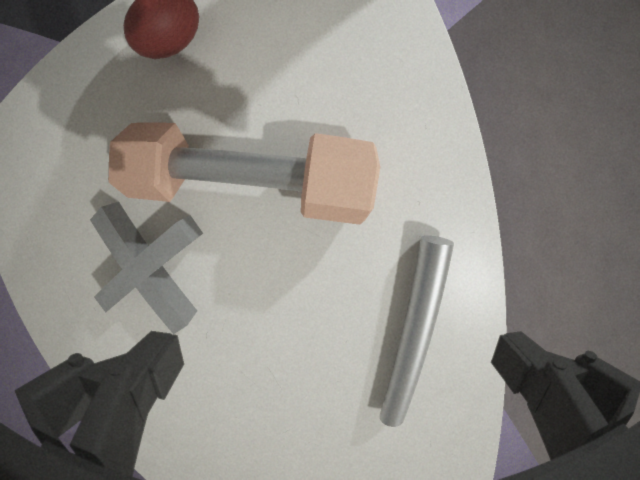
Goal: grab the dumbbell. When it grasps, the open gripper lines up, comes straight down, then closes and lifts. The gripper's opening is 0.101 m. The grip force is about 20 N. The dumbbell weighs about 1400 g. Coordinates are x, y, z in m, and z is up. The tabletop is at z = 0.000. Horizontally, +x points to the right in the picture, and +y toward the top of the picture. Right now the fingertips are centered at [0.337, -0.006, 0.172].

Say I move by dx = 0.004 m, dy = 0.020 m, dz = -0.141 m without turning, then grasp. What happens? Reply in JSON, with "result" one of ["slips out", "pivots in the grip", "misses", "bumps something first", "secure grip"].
{"result": "slips out"}

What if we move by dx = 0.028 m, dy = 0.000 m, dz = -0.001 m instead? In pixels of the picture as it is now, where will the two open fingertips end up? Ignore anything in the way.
[269, 354] and [551, 336]

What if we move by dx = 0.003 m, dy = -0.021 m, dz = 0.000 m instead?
[203, 397] and [485, 391]

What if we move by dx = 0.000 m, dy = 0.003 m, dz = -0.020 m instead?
[200, 310] and [471, 312]

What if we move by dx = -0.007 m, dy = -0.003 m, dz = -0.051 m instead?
[209, 289] and [427, 293]

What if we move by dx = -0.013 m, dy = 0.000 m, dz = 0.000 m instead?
[146, 345] and [461, 353]

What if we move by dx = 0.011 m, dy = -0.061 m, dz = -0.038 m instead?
[256, 402] and [448, 396]

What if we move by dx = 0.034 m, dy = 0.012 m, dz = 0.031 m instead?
[274, 401] and [628, 348]

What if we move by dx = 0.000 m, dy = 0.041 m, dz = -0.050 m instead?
[215, 194] and [453, 201]
